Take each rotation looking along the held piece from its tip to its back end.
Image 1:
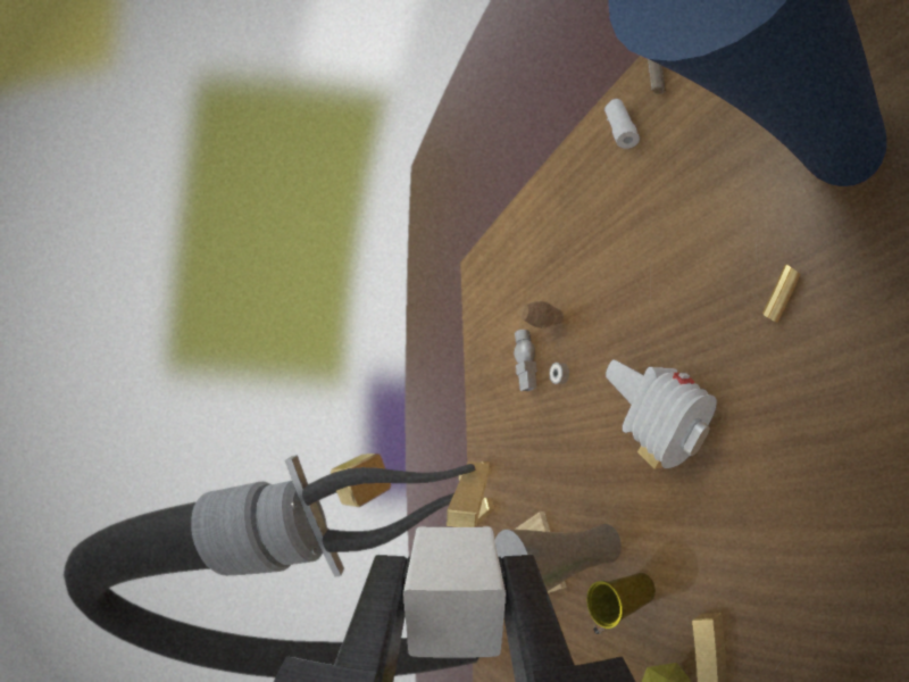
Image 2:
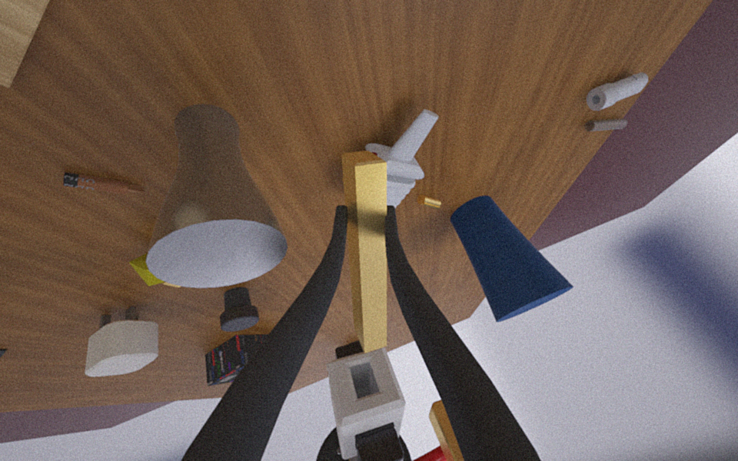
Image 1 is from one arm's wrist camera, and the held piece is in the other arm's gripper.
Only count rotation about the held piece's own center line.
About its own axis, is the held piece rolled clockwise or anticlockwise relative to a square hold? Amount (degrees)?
Clockwise, 20°
